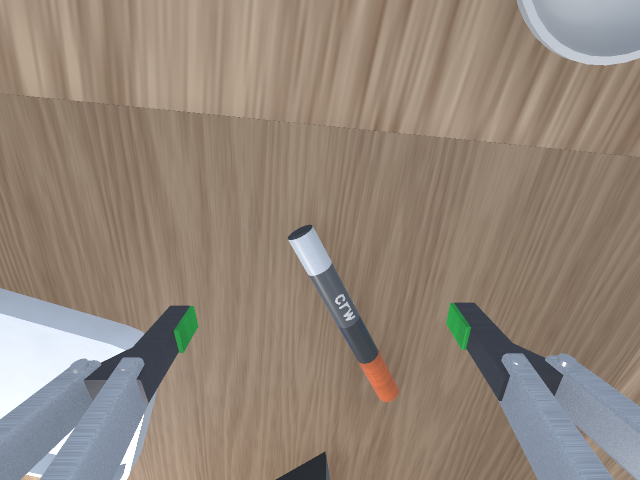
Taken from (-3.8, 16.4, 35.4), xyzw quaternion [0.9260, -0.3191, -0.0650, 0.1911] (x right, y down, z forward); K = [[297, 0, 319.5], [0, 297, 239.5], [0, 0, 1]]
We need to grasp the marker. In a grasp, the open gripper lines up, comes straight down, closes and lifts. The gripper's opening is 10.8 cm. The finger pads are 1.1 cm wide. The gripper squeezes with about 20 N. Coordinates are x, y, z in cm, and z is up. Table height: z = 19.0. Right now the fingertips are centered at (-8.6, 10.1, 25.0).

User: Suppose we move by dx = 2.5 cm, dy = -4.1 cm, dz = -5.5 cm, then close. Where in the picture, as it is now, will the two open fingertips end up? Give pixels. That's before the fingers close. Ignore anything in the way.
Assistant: (306, 283) and (480, 281)

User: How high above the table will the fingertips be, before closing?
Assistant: 0.5 cm

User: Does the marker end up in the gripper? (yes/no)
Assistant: yes

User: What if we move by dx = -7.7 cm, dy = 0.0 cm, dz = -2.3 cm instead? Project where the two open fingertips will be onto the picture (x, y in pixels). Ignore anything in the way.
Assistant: (118, 358) and (309, 356)
